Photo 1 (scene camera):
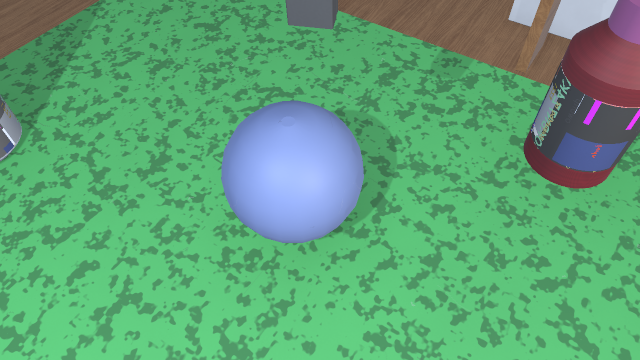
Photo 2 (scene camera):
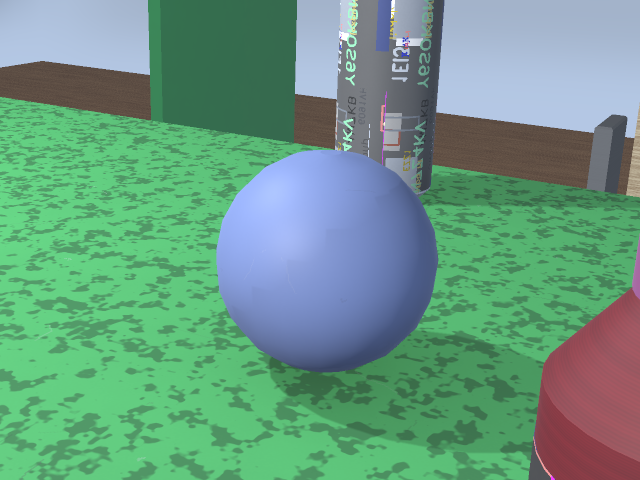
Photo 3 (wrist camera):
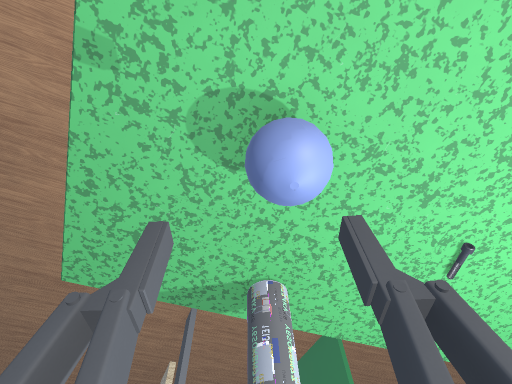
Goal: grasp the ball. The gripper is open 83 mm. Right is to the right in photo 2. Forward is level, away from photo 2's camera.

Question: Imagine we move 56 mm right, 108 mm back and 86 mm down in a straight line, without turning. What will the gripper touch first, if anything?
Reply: Nothing
